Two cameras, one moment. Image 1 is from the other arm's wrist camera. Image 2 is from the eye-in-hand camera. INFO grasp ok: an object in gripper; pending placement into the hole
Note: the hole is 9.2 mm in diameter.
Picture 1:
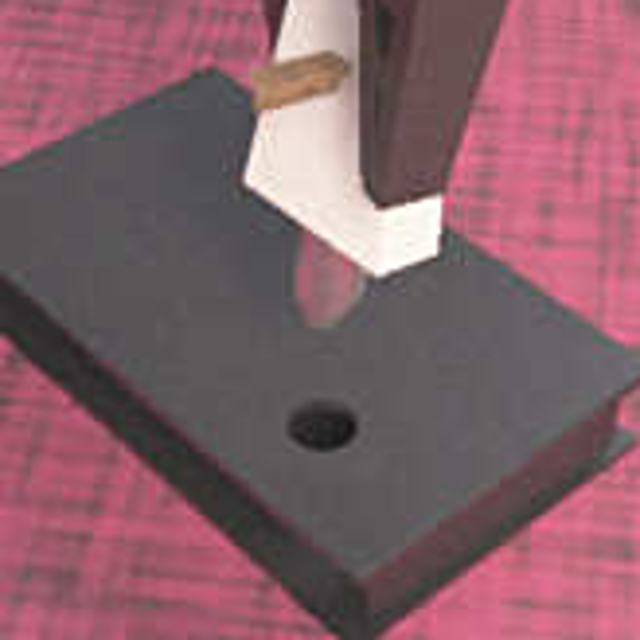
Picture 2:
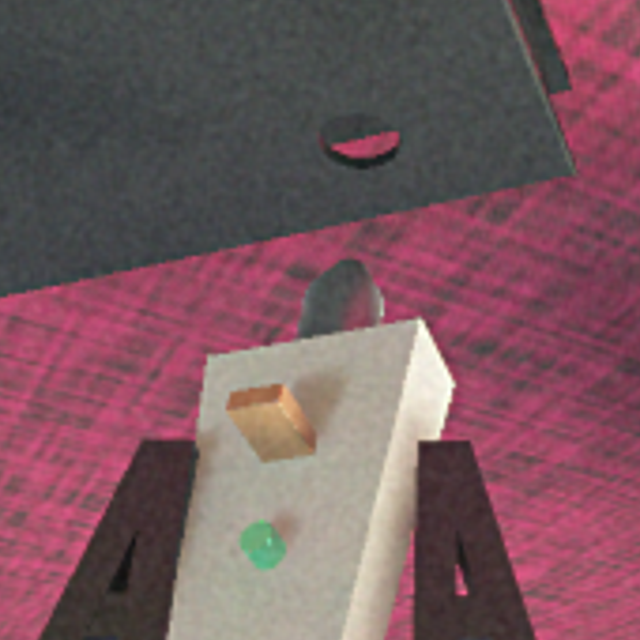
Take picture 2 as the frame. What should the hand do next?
Swing the object's back end 5 degrees right and 10 degrees away from the camera, pivoting on its tip. Then guide it straight in.
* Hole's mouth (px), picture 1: (322, 425)
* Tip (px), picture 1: (321, 321)
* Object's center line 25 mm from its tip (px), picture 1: (355, 120)
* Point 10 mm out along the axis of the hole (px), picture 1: (322, 367)
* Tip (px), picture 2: (351, 270)
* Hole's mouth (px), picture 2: (359, 141)
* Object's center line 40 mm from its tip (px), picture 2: (279, 618)
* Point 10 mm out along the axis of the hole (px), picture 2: (354, 212)
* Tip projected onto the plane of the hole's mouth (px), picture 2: (359, 142)
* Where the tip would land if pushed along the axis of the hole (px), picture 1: (321, 426)
